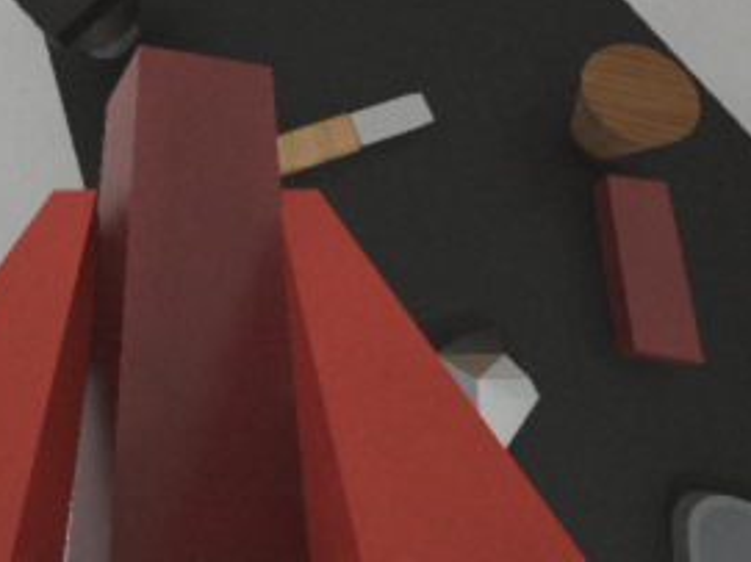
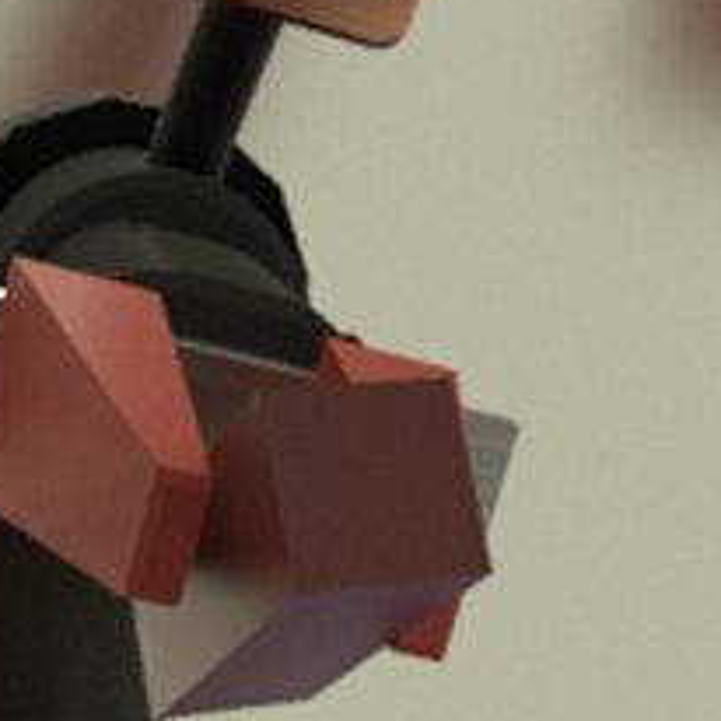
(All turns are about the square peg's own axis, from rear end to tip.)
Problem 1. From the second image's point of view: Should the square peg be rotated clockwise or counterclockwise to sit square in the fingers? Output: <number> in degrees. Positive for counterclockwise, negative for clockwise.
-18
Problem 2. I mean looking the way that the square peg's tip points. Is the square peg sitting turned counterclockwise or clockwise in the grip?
clockwise
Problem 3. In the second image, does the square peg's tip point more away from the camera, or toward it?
toward
